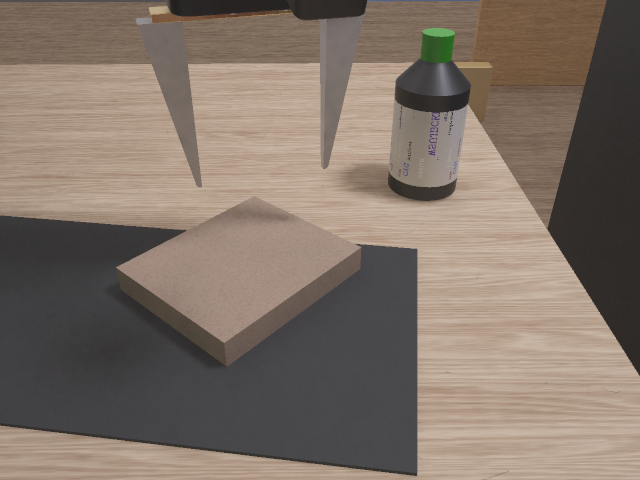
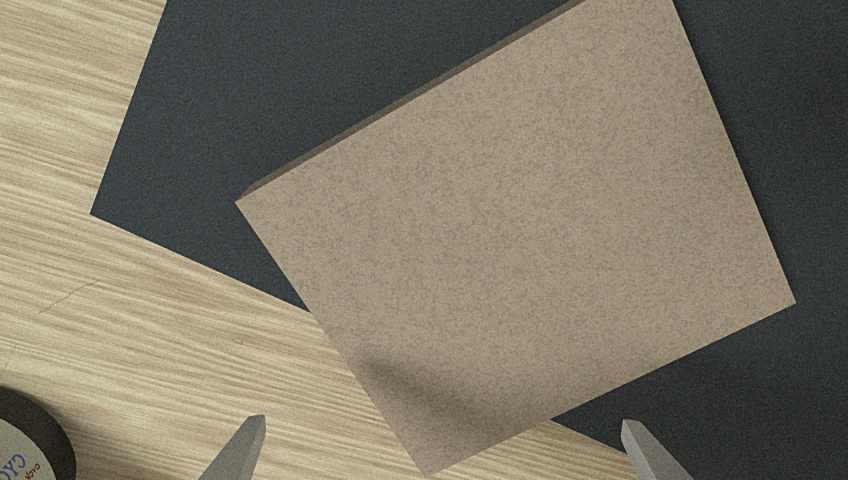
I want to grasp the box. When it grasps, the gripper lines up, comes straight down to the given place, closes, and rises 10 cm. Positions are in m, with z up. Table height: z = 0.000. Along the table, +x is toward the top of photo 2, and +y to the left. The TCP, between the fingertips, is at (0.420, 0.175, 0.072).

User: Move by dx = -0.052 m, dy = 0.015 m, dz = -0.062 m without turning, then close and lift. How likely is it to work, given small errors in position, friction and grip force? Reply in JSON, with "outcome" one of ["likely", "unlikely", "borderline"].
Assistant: {"outcome": "unlikely"}

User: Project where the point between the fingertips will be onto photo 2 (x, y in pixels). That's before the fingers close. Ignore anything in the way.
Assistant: (396, 443)
